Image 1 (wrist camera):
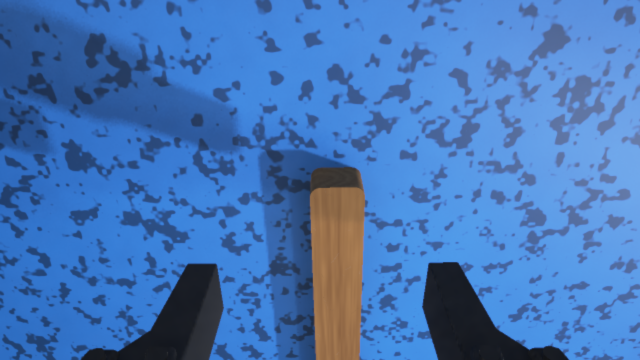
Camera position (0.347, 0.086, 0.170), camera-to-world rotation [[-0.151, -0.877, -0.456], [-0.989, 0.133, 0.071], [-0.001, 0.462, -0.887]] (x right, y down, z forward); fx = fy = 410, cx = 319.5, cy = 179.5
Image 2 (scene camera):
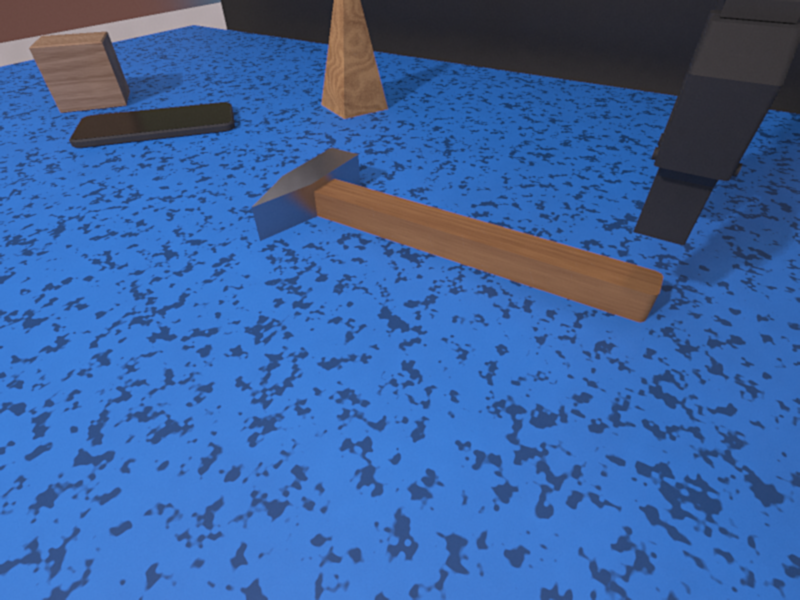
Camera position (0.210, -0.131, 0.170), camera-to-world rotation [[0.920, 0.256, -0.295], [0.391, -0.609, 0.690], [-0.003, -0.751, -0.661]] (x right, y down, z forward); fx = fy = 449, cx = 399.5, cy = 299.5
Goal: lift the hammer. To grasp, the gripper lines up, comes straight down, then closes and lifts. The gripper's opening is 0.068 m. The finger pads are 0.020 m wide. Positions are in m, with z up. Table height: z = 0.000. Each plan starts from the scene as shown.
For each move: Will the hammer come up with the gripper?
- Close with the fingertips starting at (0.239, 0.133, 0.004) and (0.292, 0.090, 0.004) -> No
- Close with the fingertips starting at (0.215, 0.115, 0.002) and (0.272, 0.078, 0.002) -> No
